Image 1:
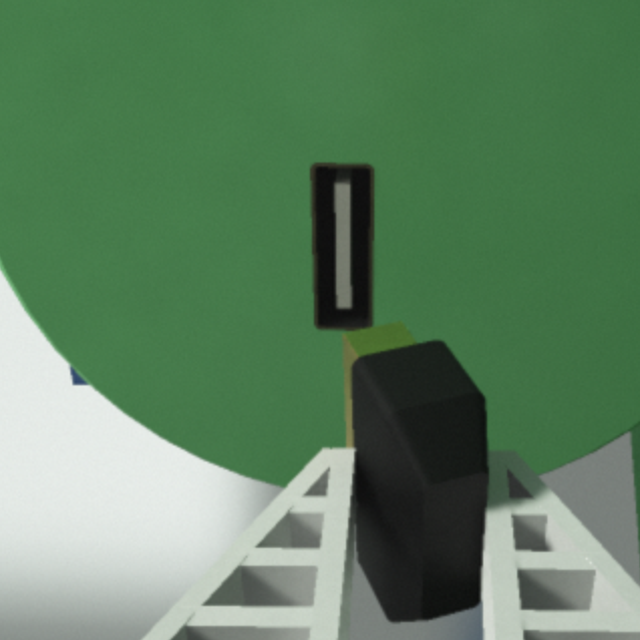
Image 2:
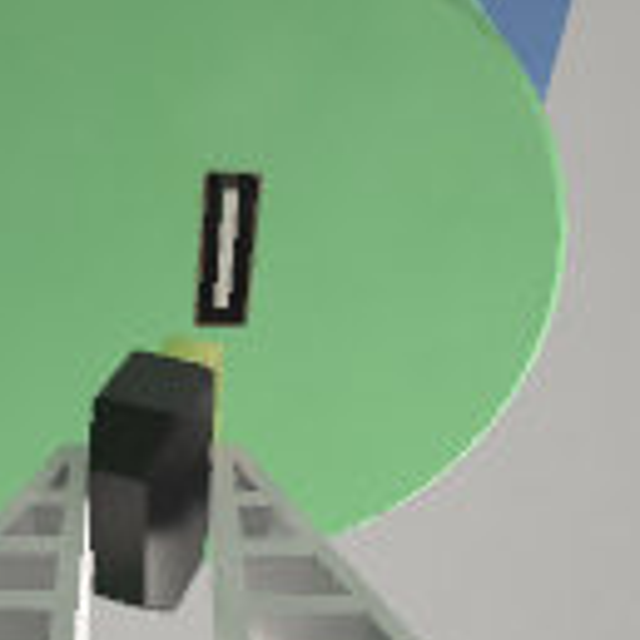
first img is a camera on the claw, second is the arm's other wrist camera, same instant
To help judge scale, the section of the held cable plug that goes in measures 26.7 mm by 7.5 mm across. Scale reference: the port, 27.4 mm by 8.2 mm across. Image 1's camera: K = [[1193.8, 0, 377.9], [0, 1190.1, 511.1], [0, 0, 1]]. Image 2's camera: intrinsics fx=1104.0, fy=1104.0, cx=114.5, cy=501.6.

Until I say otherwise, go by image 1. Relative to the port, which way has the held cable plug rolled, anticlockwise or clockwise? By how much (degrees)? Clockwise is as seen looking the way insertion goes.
Anticlockwise, 1 deg

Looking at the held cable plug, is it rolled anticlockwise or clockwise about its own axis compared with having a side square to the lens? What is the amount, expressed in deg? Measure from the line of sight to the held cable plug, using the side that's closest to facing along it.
Clockwise, 24 deg

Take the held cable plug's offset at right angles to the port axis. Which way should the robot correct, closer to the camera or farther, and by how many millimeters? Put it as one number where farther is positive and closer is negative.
+2.0 mm

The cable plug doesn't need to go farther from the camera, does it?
Yes, it does.

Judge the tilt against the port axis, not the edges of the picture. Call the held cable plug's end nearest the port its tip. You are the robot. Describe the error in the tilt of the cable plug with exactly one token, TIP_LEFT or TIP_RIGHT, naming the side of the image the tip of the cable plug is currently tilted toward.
TIP_LEFT

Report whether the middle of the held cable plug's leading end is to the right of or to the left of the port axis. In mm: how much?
Right, 6.1 mm

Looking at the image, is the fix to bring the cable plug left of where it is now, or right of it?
The fix is to bring it left.
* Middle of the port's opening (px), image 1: [343, 251]
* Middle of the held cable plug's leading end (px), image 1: [373, 416]
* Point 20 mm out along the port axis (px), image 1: [335, 320]
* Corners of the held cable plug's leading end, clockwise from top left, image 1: [341, 332], [401, 319], [401, 490], [348, 503]
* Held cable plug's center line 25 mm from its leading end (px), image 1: [451, 545]
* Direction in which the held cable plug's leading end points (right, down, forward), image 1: [-0.34, -0.62, 0.70]
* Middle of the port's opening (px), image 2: [226, 253]
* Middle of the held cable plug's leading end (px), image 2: [194, 423]
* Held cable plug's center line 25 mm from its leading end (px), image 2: [120, 537]
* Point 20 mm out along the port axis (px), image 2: [232, 317]
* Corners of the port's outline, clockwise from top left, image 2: [207, 173], [259, 174], [244, 325], [196, 323]
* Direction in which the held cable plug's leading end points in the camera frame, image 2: [0.40, -0.60, 0.69]
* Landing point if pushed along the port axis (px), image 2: [188, 260]
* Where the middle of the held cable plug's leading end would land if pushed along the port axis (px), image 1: [383, 242]

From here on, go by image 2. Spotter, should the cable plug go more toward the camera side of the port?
Yes
